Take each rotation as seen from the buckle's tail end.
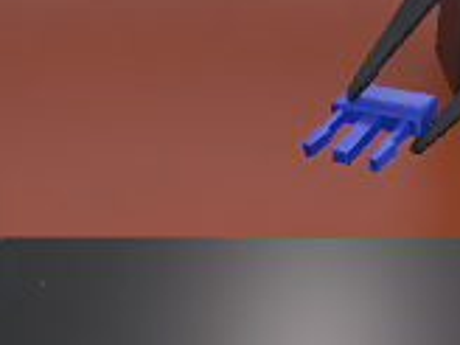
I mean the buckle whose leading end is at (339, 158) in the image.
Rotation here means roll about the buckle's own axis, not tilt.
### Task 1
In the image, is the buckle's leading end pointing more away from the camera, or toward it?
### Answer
Toward
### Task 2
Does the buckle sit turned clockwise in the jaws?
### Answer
Yes
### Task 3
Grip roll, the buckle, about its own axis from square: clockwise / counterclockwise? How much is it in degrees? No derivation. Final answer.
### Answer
Clockwise, 29°
